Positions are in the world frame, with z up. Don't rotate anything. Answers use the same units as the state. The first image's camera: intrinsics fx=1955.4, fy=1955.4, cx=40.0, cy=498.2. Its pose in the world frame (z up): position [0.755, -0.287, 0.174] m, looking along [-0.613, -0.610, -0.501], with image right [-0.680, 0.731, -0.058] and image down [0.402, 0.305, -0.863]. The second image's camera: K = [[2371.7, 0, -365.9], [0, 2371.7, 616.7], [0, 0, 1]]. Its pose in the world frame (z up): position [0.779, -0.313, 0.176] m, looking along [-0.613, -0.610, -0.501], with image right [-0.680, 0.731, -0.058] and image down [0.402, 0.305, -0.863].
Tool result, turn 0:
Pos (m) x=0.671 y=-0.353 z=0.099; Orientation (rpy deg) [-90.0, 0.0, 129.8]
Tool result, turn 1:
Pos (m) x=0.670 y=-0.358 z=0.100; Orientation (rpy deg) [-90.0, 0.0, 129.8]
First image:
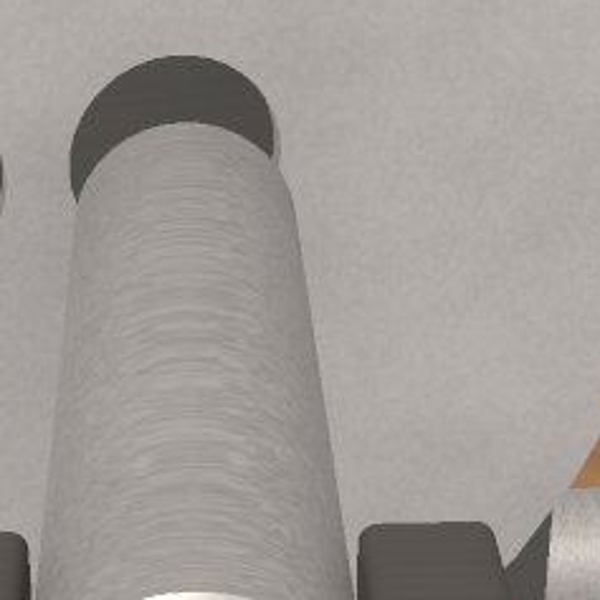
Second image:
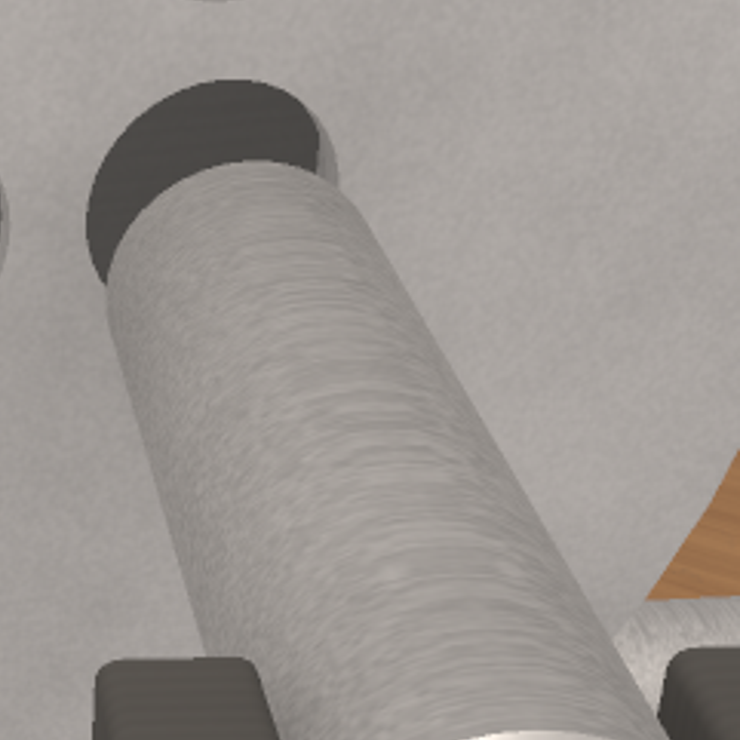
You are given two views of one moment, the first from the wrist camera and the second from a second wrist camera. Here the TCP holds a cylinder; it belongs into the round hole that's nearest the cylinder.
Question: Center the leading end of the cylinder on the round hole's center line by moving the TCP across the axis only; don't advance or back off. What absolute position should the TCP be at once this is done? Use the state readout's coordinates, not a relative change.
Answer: x=0.669 y=-0.357 z=0.103

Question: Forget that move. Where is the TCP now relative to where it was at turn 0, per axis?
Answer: x=-0.001 y=-0.005 z=0.001

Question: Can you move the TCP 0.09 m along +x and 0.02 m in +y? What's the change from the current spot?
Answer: x=0.090 y=0.020 z=0.000

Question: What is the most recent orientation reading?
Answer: [-90.0, 0.0, 129.8]
